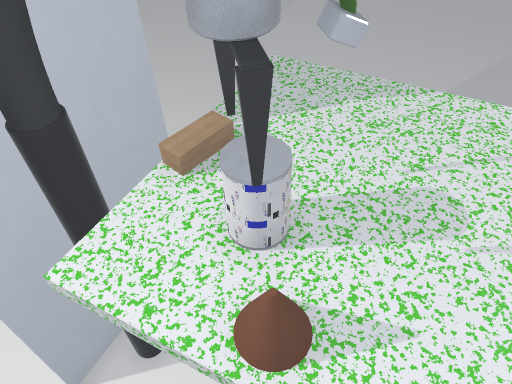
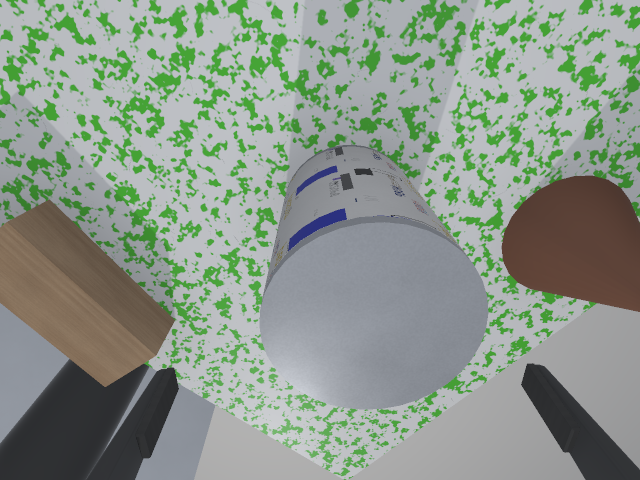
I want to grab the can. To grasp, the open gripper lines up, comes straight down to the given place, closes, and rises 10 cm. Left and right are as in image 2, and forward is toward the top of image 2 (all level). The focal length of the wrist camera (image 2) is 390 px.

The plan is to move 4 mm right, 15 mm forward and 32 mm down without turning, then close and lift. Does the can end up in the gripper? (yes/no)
yes

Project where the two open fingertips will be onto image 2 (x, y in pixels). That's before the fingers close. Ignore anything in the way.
[210, 282] and [503, 279]

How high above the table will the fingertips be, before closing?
88 mm

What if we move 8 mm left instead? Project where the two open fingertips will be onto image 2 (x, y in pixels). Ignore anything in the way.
[150, 377] and [496, 373]

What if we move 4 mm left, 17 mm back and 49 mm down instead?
[208, 324] and [452, 321]
